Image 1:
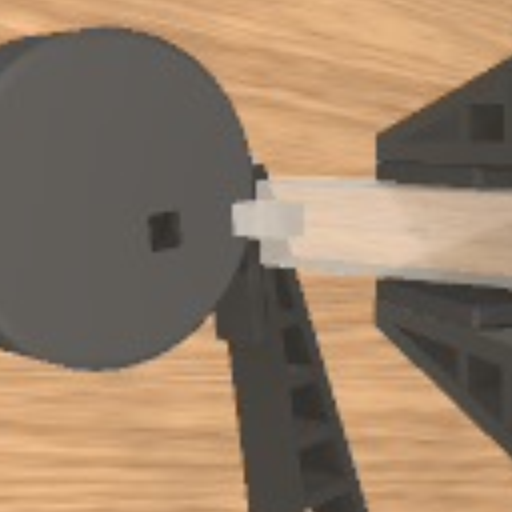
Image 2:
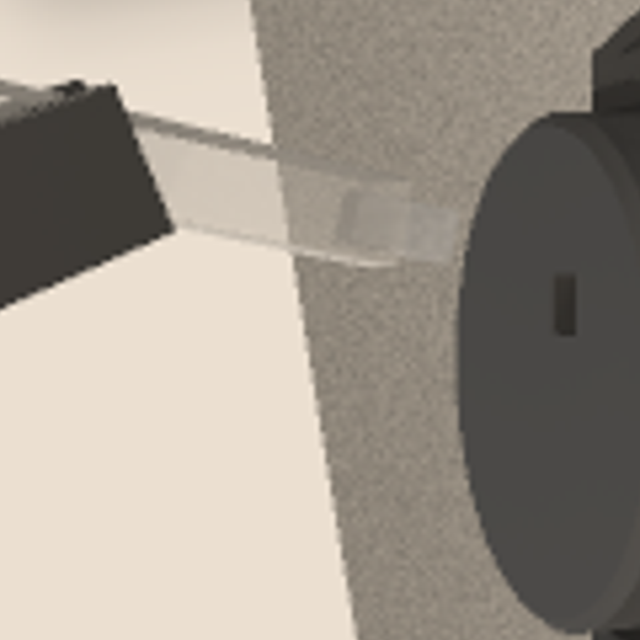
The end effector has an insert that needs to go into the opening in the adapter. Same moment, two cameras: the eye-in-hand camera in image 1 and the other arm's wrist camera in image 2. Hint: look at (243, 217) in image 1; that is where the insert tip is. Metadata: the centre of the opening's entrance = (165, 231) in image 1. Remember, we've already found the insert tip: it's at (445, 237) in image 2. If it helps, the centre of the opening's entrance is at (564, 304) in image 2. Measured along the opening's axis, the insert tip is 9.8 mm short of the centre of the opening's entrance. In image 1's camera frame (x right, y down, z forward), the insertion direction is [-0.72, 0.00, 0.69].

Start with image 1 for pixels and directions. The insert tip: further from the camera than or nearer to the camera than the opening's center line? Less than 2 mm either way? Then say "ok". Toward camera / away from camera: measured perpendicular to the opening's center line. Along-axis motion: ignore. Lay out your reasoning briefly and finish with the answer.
Image 1: tip at (243, 217), opening at (165, 231)
Image 2: tip at (445, 237), opening at (564, 304)
Let g be the gap along the axis, d the offset away from image 1's camera, and s the offset downward in image 1
s ≈ -2.7 mm
In image 1 it looks 9.6 mm out along the axis: 0.56 g + 0.83 d + 0.01 s = 9.6
In image 2 it looks 9.5 mm out along the axis: 0.91 g - 0.11 d - 0.39 s = 9.5
Solving: g = 9.9 mm, d = 4.9 mm
Answer: Further

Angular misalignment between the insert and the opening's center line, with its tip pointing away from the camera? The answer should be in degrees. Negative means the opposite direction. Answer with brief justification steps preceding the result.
If it were straight, the insert would be seen about 38° from end-on
It's seen about 50° from end-on
Its tail end leans 50 - 38 = 12° further from the camera, so its tip points nearer to the camera
Answer: -12
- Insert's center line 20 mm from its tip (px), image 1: (369, 225)
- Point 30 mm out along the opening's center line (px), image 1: (315, 245)
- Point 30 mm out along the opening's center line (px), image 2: (191, 309)
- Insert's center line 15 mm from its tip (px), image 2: (264, 197)
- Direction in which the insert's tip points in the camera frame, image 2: [0.86, 0.20, 0.48]
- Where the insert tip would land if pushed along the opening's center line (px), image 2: (557, 238)
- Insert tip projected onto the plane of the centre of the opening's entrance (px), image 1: (198, 213)

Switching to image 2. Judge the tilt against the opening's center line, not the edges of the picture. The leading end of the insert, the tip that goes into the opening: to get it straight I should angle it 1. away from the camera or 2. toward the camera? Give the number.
2

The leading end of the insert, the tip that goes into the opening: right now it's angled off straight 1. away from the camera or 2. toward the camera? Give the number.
1
